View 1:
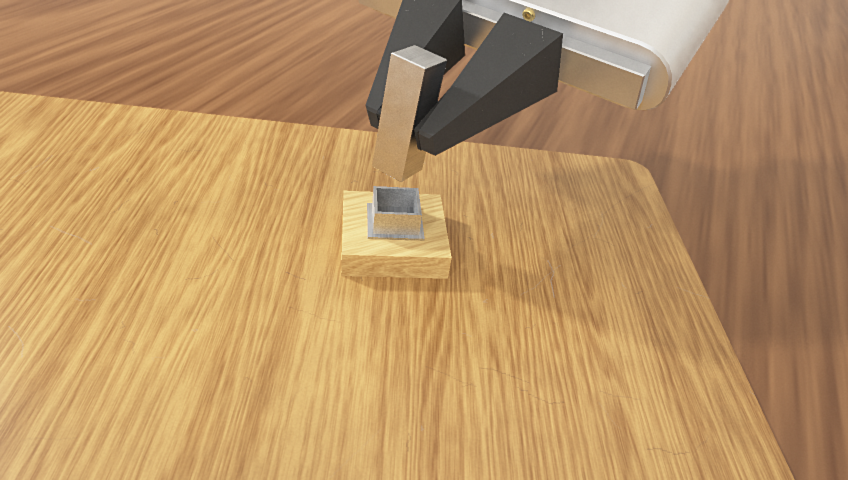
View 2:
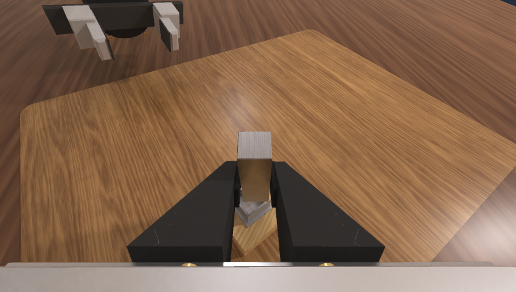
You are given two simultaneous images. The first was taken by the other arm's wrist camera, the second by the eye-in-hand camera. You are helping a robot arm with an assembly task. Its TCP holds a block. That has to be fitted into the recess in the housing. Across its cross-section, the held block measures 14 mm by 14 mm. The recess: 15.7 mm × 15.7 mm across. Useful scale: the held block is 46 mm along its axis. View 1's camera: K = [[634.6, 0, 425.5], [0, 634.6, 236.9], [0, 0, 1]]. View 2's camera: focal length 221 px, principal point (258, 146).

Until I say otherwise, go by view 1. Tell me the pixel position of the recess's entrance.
(397, 200)
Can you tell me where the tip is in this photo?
(397, 168)
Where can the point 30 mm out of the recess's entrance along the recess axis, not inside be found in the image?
(404, 133)
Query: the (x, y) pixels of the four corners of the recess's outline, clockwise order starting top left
(376, 188), (415, 189), (418, 213), (377, 211)
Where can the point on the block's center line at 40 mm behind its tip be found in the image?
(416, 71)
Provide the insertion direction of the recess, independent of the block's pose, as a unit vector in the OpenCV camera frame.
[-0.11, 0.77, 0.62]
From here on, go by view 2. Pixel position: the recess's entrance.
(250, 197)
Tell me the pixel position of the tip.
(256, 190)
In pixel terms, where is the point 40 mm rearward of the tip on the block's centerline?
(254, 152)
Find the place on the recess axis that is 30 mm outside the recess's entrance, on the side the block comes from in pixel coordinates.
(252, 170)
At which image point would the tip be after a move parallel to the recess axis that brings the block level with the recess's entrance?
(255, 200)
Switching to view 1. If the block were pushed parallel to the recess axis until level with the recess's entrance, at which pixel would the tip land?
(394, 195)
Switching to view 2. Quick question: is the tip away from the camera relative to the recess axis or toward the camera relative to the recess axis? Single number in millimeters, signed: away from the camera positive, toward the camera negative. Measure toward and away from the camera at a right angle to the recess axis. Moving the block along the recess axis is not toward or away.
-1.9
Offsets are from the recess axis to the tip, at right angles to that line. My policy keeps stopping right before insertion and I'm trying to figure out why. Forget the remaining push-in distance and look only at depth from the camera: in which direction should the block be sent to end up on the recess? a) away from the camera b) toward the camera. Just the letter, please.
a
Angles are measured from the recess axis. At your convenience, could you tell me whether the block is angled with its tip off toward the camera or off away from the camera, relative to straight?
Away
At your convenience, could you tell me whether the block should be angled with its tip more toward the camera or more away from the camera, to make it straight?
Toward
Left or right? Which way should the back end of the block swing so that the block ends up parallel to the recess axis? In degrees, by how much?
Right, 3°
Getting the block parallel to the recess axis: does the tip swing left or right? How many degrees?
Left, 3°
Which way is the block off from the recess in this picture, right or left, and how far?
Right, 2.9 mm
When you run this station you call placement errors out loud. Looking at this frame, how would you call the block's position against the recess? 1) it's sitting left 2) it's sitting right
2
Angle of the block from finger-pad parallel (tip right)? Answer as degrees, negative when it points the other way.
2
